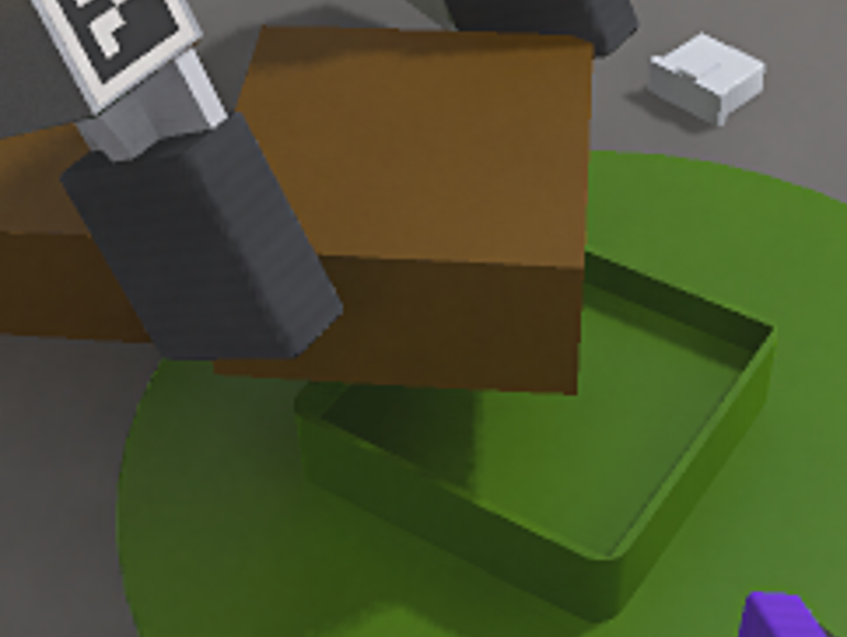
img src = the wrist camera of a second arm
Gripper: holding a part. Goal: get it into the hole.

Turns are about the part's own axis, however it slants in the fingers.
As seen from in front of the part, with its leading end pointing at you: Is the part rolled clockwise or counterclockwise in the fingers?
Clockwise
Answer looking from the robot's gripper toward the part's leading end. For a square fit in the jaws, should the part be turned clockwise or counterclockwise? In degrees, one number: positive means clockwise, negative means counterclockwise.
28
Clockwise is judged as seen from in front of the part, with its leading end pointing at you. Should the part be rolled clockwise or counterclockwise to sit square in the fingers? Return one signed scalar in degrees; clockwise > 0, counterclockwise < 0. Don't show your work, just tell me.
-28
